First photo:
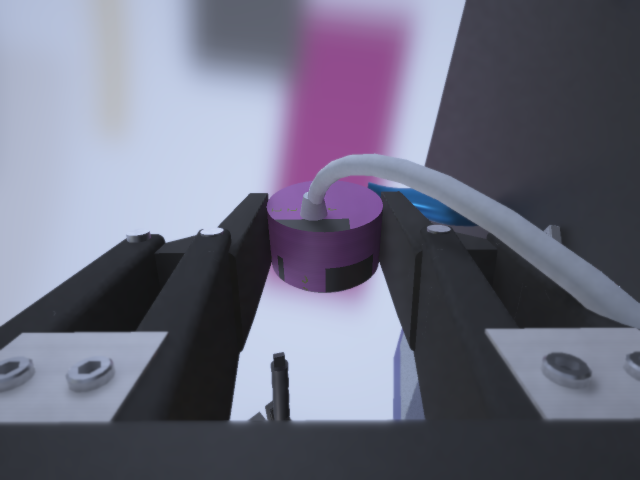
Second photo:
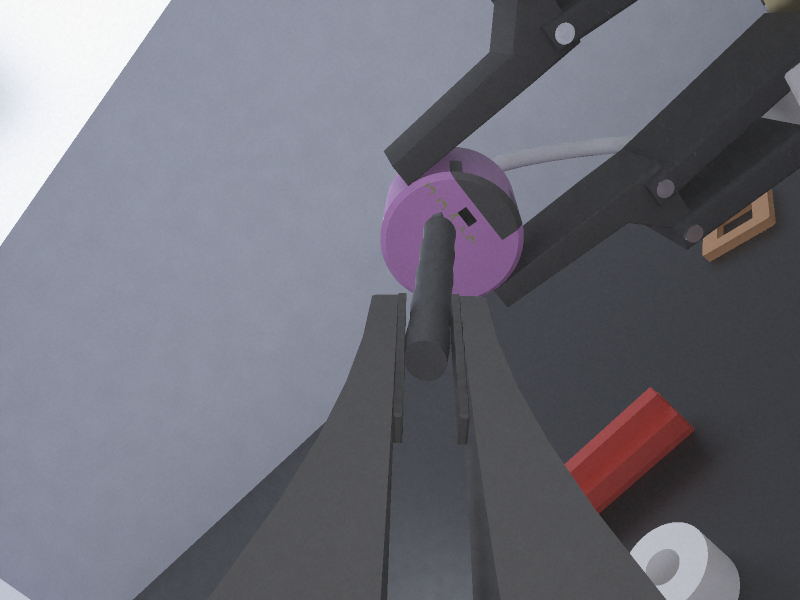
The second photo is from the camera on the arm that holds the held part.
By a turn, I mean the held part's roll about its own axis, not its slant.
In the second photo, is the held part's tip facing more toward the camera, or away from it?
away
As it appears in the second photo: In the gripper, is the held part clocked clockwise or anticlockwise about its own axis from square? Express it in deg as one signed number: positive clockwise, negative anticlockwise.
-23
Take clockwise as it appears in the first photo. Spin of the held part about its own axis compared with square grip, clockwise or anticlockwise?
clockwise
